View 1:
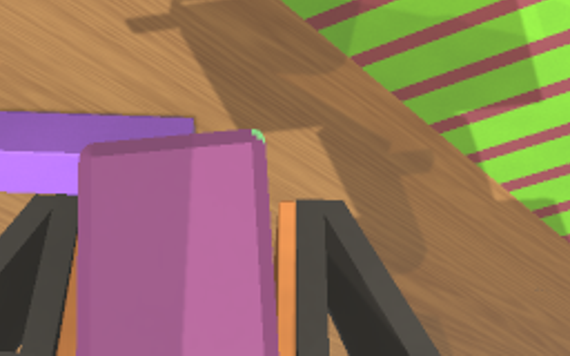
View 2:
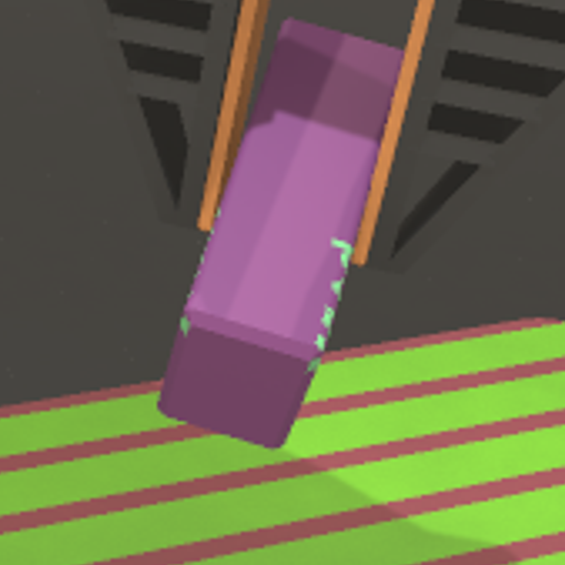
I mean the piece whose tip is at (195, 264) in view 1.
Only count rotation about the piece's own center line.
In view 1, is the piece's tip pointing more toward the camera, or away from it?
Away
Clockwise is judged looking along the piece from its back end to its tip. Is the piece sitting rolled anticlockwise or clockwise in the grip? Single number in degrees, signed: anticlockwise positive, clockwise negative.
6
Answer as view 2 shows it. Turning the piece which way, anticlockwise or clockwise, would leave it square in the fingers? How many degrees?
Anticlockwise, 6°
